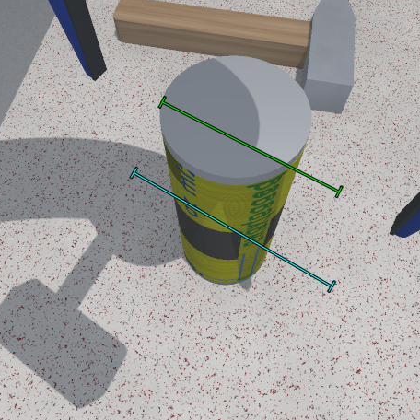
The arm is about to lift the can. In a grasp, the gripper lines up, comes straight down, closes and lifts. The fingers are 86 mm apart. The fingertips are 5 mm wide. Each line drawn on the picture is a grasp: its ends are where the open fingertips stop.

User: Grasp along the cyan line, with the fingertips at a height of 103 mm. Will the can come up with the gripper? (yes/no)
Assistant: no
